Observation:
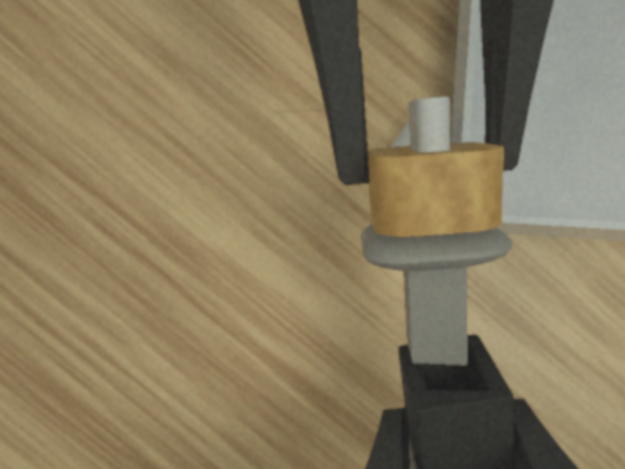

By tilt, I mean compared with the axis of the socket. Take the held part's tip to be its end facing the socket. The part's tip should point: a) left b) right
b
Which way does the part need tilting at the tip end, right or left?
Right
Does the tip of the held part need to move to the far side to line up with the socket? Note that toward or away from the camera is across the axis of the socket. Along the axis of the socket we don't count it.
No
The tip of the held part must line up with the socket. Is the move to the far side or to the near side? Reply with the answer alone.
Near side
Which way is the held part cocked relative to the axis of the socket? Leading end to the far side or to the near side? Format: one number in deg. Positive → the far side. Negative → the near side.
-4
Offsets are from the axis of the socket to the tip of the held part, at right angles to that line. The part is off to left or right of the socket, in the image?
Left
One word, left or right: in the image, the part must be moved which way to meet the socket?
right
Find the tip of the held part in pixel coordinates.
[433, 349]
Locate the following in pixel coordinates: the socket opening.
[449, 367]
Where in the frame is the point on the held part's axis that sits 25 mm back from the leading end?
[431, 254]
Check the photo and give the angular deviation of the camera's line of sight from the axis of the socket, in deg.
61
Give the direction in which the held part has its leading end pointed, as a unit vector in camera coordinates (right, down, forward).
[0.07, 0.92, 0.38]
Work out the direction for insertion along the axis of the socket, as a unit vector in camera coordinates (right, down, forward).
[0.13, 0.89, 0.44]
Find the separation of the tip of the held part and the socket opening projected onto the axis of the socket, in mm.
2.5
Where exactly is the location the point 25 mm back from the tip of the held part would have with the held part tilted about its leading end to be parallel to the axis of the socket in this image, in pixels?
[425, 257]
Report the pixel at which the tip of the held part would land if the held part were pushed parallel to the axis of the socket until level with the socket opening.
[434, 357]
